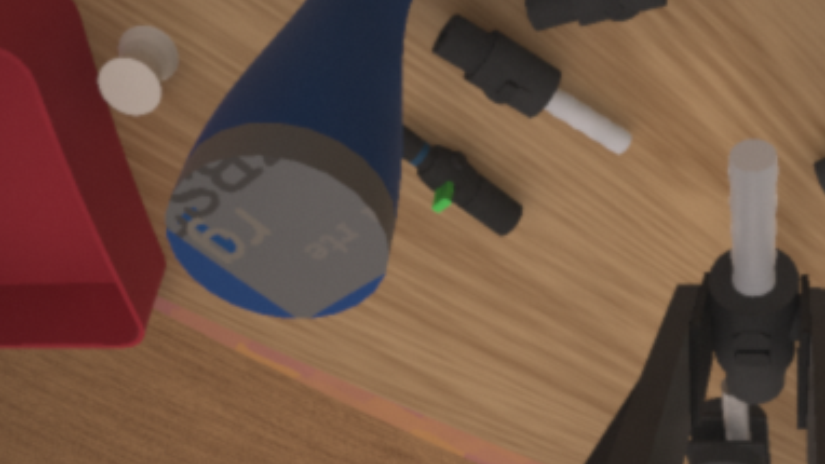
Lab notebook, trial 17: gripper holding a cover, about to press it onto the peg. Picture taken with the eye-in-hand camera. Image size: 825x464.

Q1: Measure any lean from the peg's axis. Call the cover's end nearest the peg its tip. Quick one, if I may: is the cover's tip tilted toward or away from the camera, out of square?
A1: Away
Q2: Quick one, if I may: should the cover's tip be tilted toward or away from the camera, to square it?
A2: Toward
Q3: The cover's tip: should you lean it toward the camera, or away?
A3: toward
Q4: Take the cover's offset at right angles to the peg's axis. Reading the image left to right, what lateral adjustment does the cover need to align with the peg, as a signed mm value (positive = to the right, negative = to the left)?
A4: -5 mm
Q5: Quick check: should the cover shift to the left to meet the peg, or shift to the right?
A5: It should shift to the left.
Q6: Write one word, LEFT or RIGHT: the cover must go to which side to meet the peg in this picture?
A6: LEFT
